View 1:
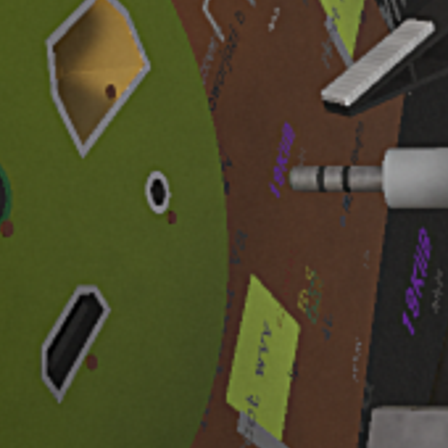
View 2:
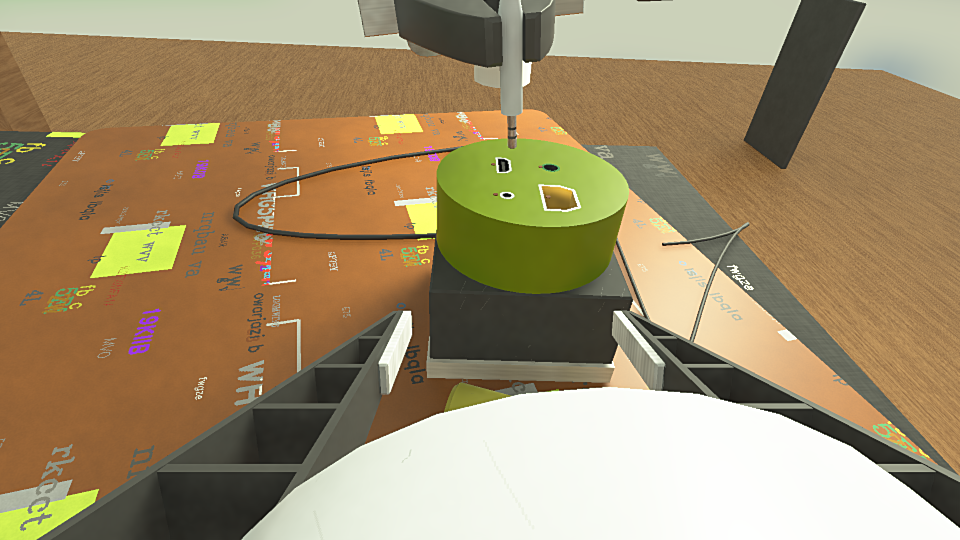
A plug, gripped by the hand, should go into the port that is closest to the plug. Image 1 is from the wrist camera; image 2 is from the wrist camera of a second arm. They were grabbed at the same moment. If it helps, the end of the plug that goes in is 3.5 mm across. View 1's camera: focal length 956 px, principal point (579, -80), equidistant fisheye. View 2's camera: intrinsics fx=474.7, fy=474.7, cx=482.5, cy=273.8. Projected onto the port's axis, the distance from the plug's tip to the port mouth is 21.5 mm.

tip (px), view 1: (291, 178)
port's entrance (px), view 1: (157, 192)
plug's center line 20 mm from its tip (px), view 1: (434, 178)
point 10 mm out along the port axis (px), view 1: (216, 189)
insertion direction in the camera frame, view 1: [-0.98, 0.15, 0.11]
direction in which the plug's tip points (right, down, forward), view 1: [-1.00, 0.06, 0.04]
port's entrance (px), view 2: (507, 195)
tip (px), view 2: (512, 147)
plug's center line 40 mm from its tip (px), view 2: (510, 34)
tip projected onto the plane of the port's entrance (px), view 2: (507, 196)
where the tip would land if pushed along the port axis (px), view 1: (161, 186)
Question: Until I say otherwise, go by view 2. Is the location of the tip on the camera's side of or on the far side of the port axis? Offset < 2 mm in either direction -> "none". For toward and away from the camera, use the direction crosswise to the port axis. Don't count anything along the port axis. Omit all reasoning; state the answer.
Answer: none
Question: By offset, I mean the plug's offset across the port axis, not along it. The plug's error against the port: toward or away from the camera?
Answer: Toward
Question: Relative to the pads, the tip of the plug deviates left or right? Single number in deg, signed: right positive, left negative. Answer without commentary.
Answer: 0.0
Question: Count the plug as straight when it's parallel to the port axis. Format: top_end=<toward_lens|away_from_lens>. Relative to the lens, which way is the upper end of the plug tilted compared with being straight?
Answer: top_end=toward_lens
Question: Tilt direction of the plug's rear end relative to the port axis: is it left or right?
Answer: left
